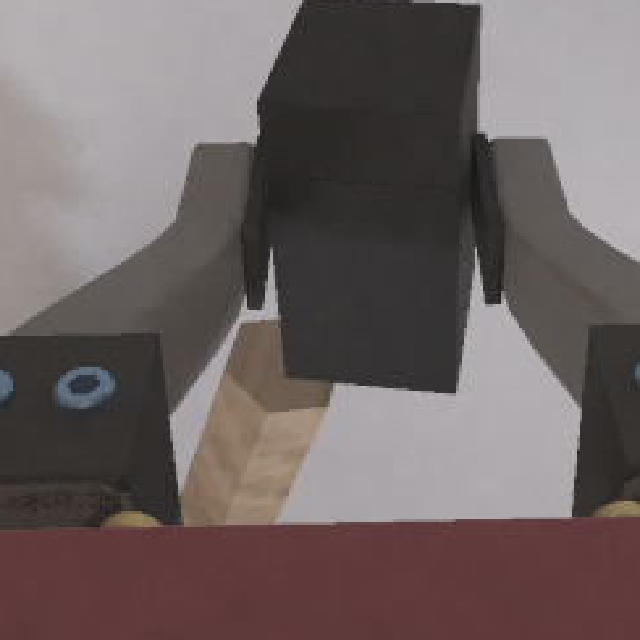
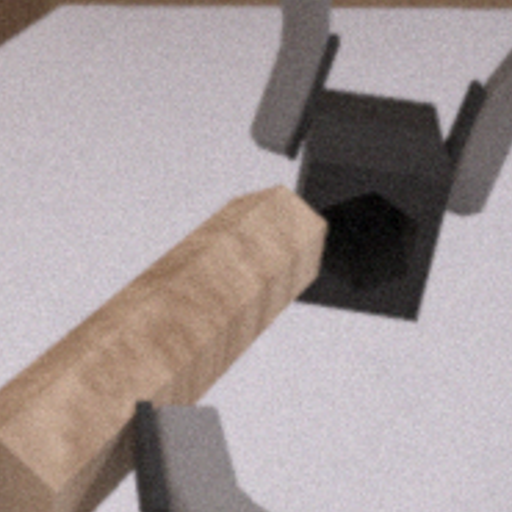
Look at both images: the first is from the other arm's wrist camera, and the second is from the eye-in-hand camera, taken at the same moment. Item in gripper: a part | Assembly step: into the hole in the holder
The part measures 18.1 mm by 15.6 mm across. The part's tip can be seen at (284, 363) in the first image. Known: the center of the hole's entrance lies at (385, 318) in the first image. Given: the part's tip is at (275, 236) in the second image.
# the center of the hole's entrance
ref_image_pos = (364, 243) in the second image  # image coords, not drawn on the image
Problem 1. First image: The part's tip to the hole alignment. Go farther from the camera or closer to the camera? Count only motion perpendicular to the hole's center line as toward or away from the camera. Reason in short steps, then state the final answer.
The first image: tip at (284, 363), hole at (385, 318)
The second image: tip at (275, 236), hole at (364, 243)
Let g be the gap along the axis, d the offset away from the first image's camera, and s the offset to the right in the first image
s ≈ -14.7 mm
In the first image it looks 5.8 mm out along the axis: 0.72 g - 0.69 d - 0.04 s = 5.8
In the second image it looks -1.9 mm out along the axis: 0.38 g + 0.82 d + 0.43 s = -1.9
Solving: g = 8.6 mm, d = 1.4 mm
Answer: closer
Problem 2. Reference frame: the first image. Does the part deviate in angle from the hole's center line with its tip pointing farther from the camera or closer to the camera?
closer
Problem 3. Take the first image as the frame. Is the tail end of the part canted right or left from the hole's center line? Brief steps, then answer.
Tip at (284, 363)
30 mm back along its center line: (239, 474)
If it were straight, that would be at (298, 497)
The difference has a component of 57.7 px left
At about 6.33 px/mm, that's 57.7 / 6.33 = 9.1 mm
Its tail end leans asin(9.1 / 30) = 18° that way, so its tip points right
Answer: left
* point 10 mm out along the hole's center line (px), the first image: (386, 369)
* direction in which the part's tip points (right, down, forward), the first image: [0.30, -0.72, -0.62]
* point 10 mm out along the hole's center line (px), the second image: (365, 267)
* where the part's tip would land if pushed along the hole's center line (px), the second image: (277, 216)
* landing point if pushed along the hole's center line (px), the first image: (279, 320)
